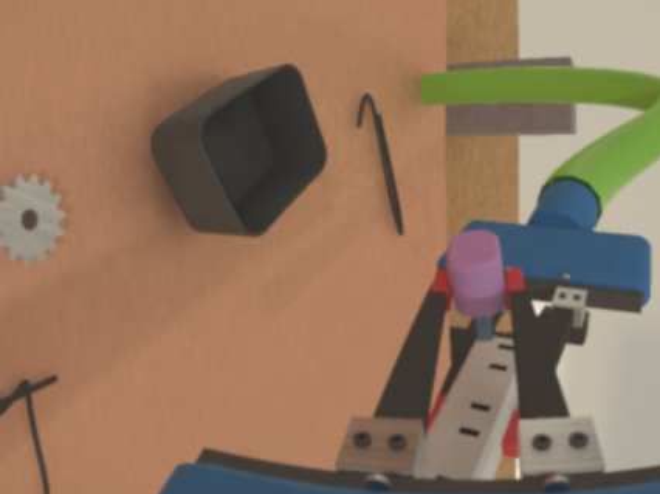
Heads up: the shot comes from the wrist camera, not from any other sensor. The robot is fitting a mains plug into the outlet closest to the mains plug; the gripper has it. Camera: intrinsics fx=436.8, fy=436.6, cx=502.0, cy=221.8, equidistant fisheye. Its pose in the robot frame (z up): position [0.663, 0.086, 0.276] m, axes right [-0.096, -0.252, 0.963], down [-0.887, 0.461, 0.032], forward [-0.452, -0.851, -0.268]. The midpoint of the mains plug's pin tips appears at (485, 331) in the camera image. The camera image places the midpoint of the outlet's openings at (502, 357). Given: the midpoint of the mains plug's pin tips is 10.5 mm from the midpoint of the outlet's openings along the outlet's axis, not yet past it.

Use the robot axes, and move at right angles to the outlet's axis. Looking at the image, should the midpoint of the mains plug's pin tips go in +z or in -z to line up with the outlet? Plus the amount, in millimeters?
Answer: 8.0 mm +z
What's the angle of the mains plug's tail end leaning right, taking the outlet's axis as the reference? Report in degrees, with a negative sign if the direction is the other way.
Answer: -2.0
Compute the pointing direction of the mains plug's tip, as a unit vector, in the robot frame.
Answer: [-1.00, 0.02, 0.00]
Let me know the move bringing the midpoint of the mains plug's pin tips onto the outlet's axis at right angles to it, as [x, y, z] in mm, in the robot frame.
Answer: [-0.3, 3.9, 8.0]
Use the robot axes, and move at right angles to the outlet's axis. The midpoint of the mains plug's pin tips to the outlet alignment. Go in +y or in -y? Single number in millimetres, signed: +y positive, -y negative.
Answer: +3.9
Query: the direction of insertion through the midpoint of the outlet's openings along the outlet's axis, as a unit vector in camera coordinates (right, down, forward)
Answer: [0.06, 0.88, 0.46]
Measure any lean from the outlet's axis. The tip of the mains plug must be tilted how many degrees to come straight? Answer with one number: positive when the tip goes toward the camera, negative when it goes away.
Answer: -2.1°
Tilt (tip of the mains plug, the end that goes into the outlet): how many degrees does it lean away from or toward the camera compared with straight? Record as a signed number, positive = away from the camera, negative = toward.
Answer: -2.1°
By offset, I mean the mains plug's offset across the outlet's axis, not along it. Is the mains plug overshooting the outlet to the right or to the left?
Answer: left
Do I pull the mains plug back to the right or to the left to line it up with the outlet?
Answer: right
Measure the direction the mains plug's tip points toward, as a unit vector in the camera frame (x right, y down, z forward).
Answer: [0.09, 0.90, 0.43]
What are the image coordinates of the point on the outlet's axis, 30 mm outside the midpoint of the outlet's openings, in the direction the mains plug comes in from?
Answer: (498, 303)
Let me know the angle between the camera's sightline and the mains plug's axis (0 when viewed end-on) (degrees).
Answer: 50.6
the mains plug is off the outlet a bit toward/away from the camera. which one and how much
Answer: away, 6.3 mm
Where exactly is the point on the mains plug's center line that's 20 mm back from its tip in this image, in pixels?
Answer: (479, 293)
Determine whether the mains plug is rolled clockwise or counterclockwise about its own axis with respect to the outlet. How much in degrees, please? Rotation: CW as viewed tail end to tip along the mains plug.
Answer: 22.5° counterclockwise
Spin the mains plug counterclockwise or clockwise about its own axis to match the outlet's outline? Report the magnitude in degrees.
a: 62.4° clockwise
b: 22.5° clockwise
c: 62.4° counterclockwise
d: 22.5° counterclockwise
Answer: b
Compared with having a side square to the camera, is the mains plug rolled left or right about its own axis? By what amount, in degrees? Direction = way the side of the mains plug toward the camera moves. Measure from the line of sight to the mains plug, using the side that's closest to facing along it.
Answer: 2.2° left
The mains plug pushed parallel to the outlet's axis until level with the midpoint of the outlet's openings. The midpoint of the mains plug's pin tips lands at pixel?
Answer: (487, 348)
